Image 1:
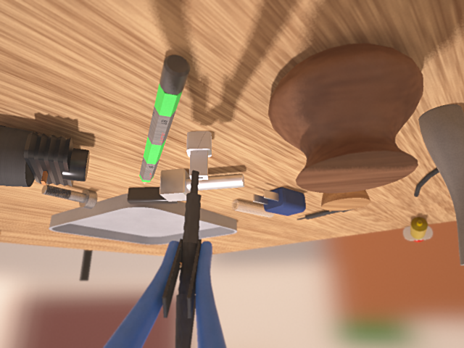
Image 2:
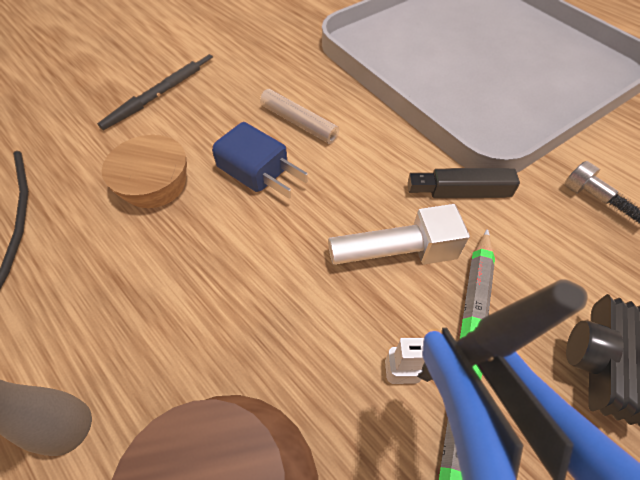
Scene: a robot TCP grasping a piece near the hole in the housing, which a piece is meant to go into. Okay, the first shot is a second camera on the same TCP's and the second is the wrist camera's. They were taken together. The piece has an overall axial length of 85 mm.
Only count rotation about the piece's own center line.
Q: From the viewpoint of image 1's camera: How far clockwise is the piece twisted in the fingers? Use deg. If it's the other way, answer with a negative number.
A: 28
